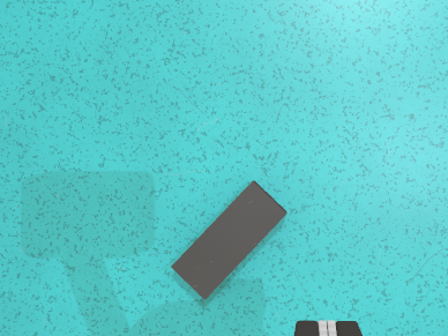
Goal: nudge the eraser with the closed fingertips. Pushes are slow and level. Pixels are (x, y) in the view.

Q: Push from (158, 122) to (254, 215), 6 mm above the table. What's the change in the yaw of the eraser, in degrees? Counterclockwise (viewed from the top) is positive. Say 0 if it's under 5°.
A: -44
